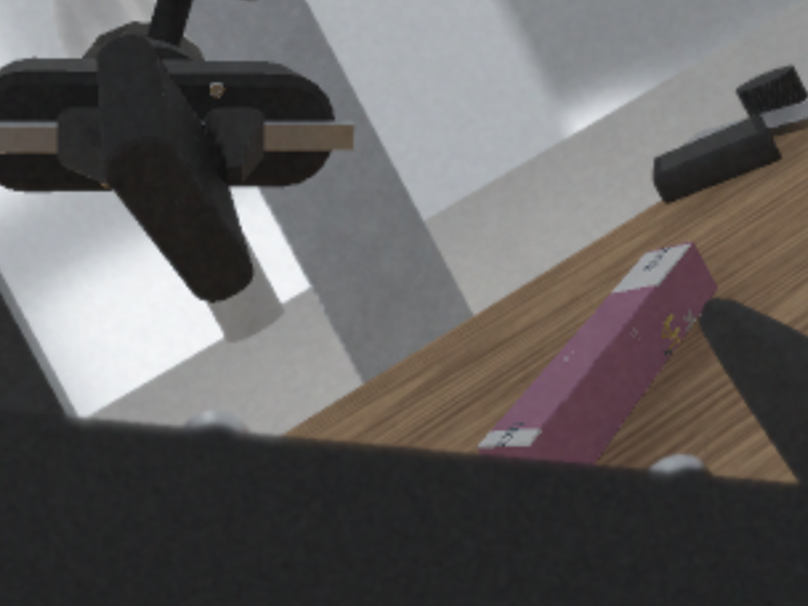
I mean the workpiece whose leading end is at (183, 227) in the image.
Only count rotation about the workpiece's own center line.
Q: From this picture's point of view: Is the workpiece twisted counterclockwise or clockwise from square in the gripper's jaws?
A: Counterclockwise
